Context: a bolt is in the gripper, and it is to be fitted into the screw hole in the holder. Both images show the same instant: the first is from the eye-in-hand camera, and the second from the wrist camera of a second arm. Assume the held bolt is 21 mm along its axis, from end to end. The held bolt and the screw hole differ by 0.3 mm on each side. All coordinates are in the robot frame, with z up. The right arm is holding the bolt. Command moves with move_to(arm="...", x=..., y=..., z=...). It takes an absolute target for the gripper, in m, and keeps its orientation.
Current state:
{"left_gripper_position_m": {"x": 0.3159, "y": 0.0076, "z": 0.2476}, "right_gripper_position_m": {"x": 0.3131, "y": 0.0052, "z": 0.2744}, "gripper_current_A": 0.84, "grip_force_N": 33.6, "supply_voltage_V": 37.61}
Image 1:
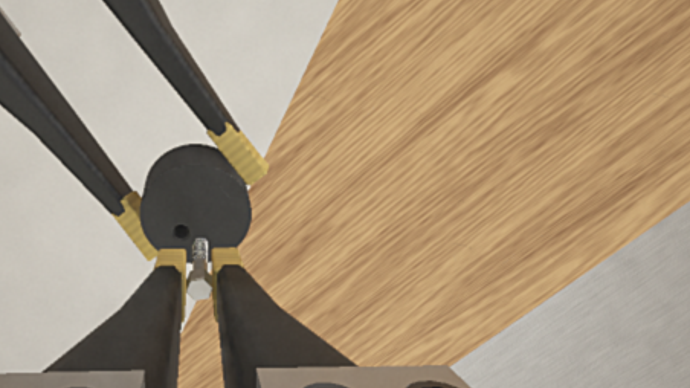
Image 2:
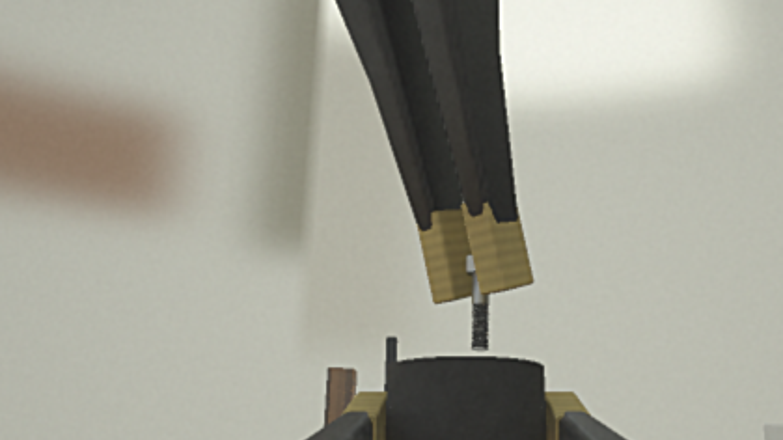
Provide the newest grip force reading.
33.6 N
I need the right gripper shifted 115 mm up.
move_to(arm="right", x=0.3131, y=0.0052, z=0.3894)
